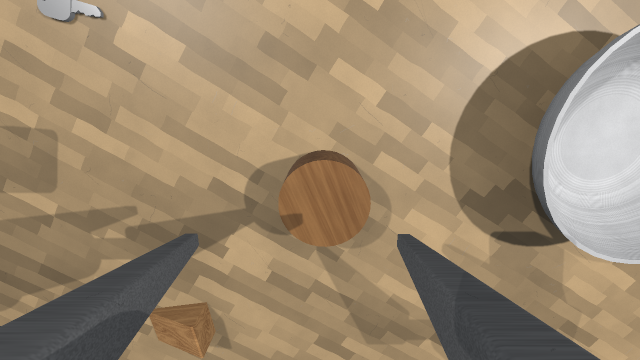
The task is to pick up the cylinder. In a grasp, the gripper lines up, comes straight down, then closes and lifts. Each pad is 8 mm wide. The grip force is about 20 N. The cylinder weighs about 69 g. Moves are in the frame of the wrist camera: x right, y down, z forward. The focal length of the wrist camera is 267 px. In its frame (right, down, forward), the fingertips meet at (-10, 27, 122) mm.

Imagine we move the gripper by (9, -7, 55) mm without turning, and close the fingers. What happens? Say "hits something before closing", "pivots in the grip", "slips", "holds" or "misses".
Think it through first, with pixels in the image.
Open fingertips: (250, 210) and (387, 211)
Their height above the table: 41 mm
Way in: clear.
Between the pads: nothing. They close 3 mm short of it.
Answer: misses

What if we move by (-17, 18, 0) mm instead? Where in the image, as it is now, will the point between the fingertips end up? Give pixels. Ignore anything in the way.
(260, 280)

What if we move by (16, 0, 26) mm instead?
(329, 229)

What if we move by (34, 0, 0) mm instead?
(372, 239)

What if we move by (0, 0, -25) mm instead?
(292, 255)
